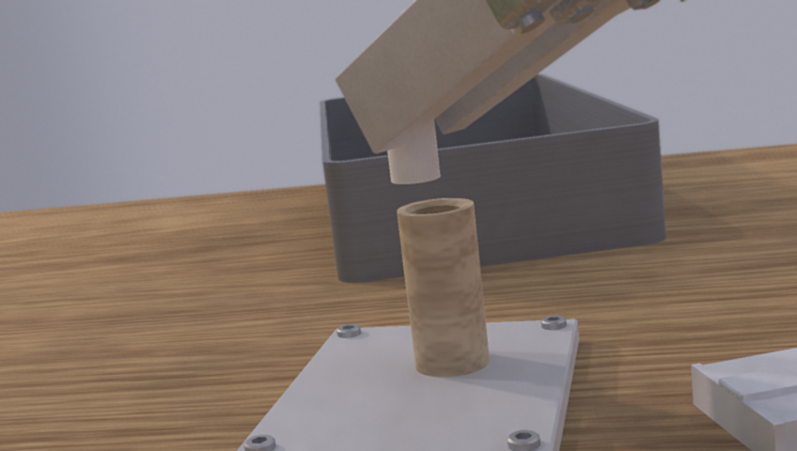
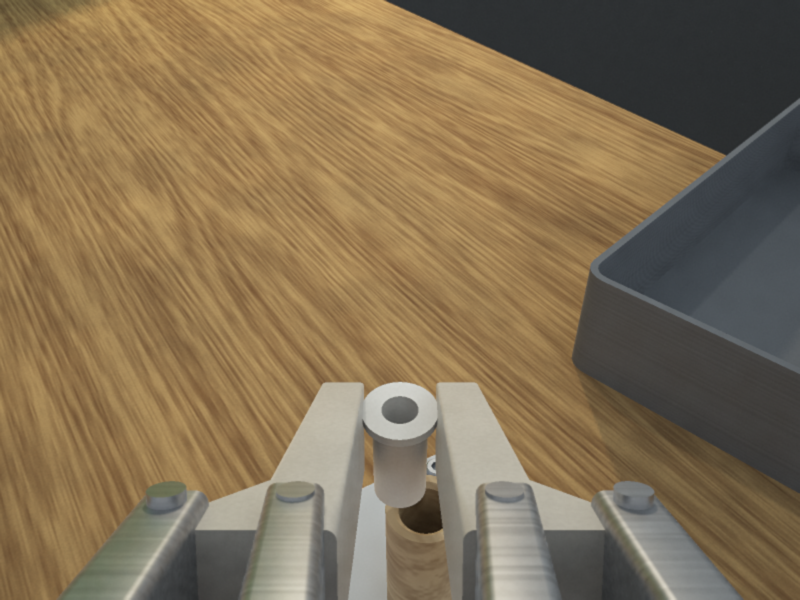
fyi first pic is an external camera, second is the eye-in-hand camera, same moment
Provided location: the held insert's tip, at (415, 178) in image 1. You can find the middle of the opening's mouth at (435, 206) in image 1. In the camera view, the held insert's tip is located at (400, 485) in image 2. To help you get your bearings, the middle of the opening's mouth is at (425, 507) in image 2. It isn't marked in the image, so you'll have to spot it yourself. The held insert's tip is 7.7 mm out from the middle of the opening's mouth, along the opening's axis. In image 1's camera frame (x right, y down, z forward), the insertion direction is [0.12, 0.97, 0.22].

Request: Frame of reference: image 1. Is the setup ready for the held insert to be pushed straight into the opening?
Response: No. Shift the held insert 3.6 mm right and 4.2 mm away from the camera. Then slide it straight in.
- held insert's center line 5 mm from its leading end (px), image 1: (413, 156)
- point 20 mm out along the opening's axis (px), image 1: (425, 119)
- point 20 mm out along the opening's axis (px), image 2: (427, 447)
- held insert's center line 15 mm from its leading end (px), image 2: (400, 439)
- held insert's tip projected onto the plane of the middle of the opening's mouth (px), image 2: (400, 507)
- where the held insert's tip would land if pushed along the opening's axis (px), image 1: (419, 212)
